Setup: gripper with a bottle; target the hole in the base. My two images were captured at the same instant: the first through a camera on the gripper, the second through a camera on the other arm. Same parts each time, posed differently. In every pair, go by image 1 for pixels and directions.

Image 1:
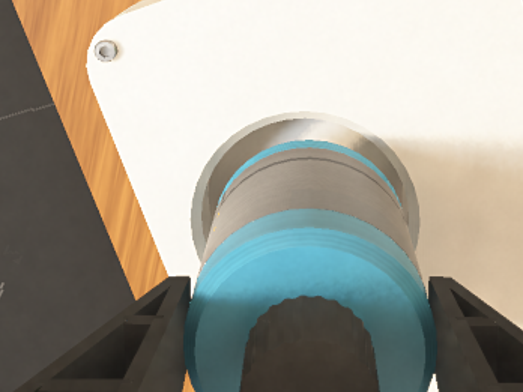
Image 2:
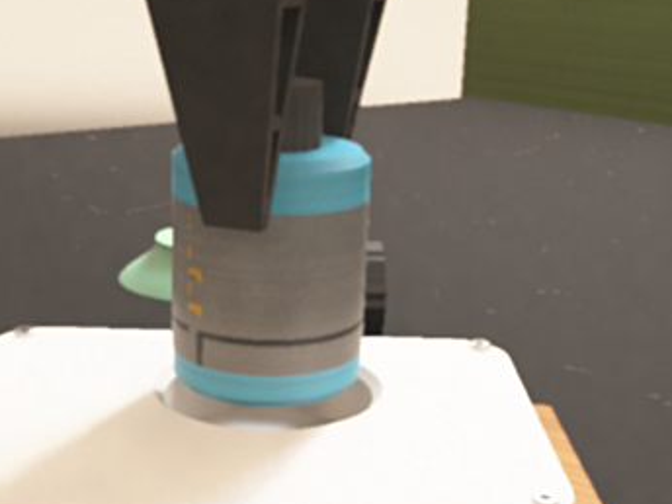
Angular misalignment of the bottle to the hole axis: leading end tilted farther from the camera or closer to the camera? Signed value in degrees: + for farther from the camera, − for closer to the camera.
0.0
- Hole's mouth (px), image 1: (304, 222)
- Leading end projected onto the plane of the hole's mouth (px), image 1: (308, 223)

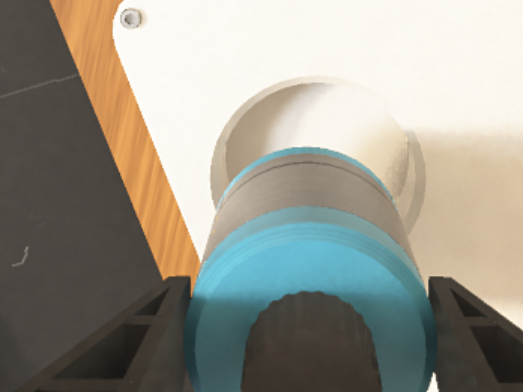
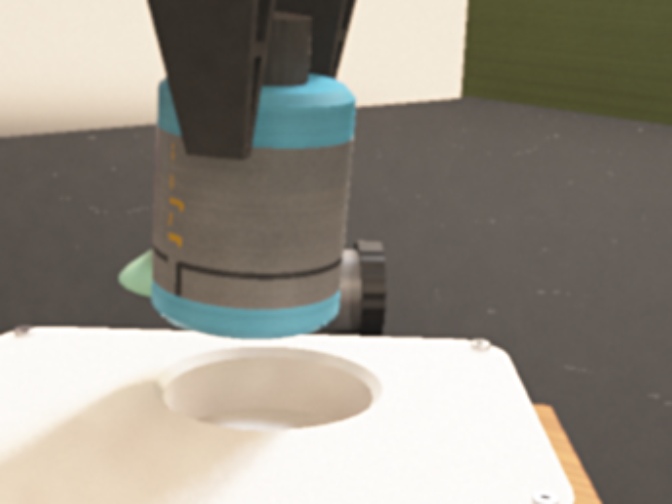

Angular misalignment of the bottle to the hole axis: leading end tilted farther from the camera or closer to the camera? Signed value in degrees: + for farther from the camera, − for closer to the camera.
2.7
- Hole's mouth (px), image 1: (317, 180)
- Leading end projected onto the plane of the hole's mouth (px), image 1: (306, 209)

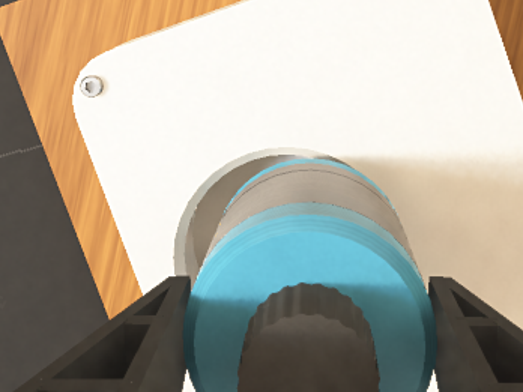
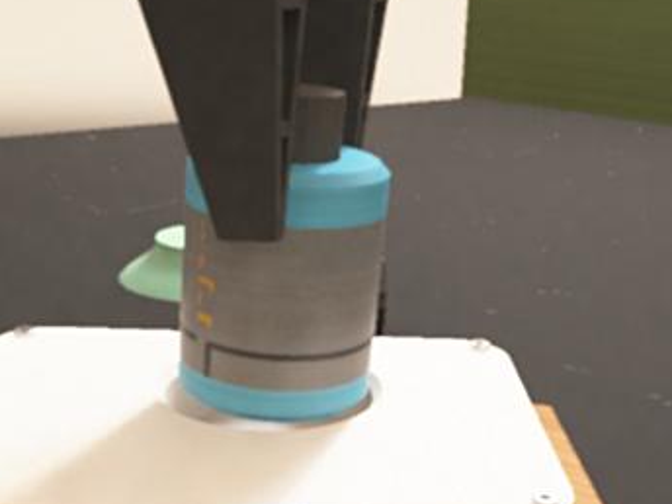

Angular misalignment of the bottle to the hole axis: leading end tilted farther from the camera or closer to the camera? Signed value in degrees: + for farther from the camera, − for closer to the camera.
2.6
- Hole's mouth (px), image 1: (287, 259)
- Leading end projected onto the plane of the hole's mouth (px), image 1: (310, 247)

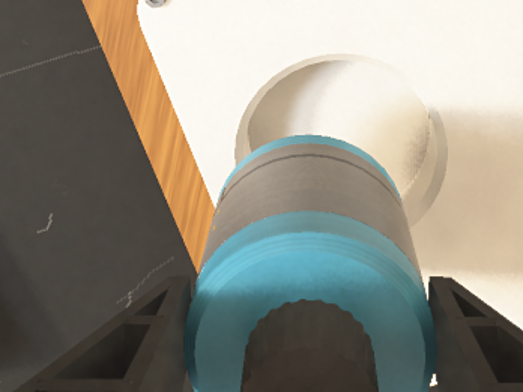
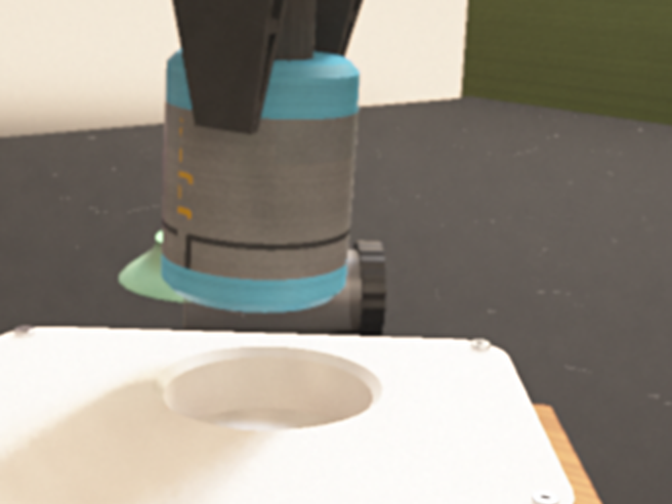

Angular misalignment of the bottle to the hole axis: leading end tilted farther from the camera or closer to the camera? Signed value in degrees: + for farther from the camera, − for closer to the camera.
1.7
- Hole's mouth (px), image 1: (340, 155)
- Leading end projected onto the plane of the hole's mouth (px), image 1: (309, 183)

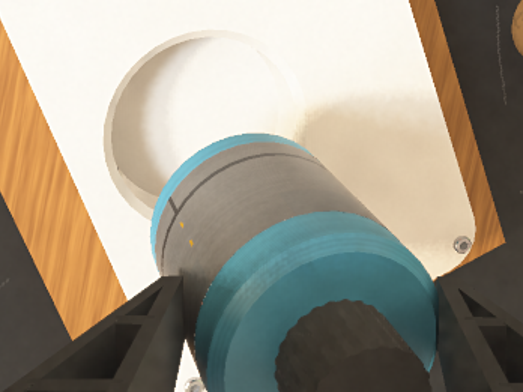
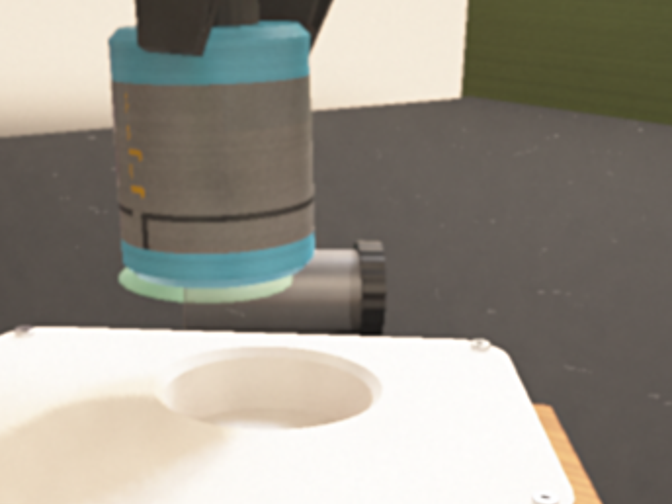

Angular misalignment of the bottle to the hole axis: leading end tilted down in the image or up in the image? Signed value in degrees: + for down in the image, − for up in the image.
-3.3
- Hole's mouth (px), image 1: (209, 132)
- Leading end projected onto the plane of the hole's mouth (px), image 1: (212, 179)
